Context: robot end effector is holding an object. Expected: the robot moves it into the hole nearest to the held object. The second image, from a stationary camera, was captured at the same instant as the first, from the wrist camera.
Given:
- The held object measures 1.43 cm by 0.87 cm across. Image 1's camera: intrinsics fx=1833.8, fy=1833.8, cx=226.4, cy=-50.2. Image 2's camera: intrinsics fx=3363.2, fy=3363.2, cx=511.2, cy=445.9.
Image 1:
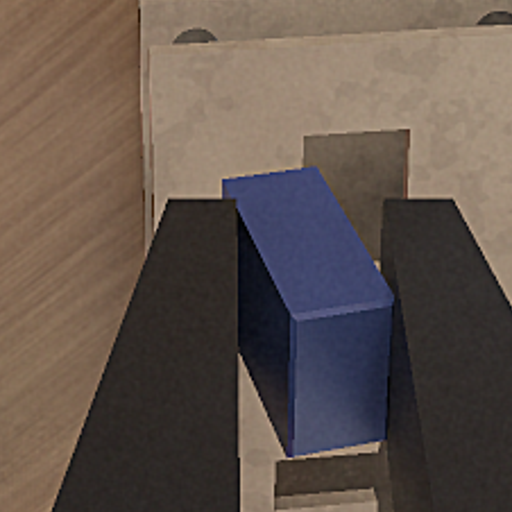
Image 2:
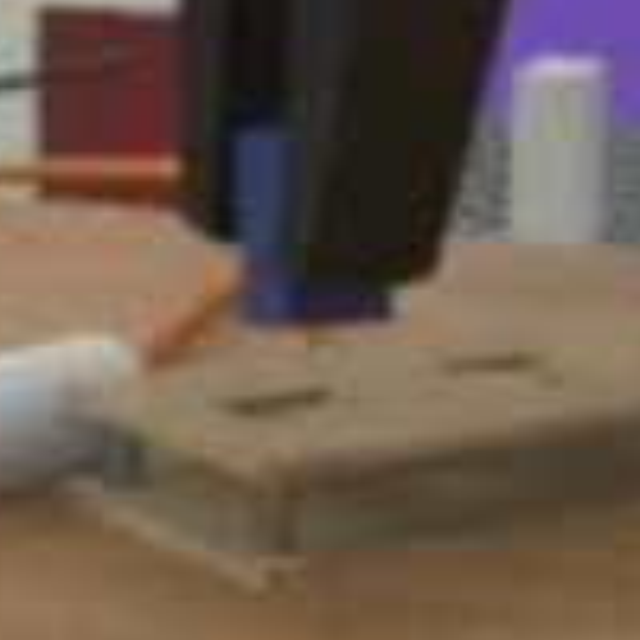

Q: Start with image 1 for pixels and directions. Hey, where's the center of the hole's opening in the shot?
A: (355, 204)
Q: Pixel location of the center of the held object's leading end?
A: (267, 237)
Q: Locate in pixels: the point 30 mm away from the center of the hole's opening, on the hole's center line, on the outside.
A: (423, 388)
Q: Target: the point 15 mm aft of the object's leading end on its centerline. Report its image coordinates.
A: (317, 335)
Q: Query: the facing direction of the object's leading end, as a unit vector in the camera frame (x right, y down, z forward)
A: [-0.26, -0.41, 0.87]
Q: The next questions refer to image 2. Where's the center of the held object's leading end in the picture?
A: (318, 324)
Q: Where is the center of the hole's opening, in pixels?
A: (294, 404)
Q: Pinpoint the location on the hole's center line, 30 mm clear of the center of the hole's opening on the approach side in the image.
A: (299, 142)
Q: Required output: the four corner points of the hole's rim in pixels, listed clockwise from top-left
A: (209, 403), (326, 387), (379, 406), (261, 423)
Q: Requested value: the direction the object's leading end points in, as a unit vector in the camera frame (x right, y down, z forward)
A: [0.02, 0.99, 0.12]
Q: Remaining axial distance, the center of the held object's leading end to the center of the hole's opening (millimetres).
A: 11.9 mm
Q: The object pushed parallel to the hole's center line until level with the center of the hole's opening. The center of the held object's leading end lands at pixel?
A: (316, 429)
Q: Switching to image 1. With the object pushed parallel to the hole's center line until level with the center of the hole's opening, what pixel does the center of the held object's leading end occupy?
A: (248, 173)
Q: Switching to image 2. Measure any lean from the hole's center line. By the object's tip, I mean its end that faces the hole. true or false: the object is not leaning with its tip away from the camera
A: true
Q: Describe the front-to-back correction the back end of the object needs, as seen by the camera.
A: Leaning toward the camera
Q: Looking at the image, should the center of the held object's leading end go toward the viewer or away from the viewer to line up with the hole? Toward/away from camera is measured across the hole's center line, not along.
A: away
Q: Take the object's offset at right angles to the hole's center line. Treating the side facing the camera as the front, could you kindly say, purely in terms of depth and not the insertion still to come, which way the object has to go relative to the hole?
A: Toward the back
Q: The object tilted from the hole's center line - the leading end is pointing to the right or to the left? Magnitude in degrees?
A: right, 2.5°
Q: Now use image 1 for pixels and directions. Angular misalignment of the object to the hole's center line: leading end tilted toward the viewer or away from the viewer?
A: toward
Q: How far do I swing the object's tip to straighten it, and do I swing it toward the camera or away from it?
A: 4.7°, away from the camera
